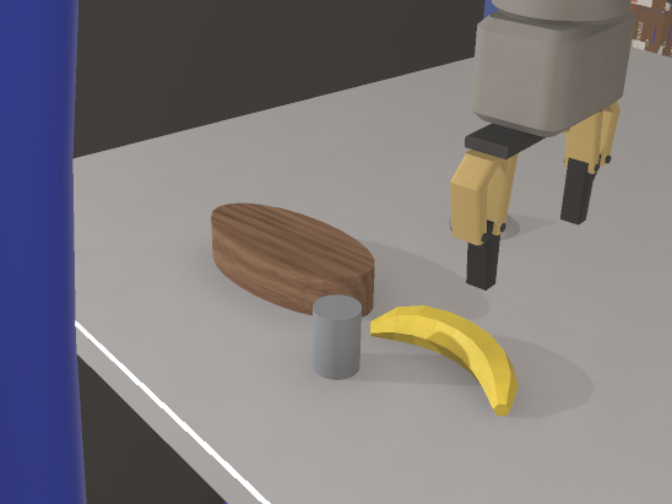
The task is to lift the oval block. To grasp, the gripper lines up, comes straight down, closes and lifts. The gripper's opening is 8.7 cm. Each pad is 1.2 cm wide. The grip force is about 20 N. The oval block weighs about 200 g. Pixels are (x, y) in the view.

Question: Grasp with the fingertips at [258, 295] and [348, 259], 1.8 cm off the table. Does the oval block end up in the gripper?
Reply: No.
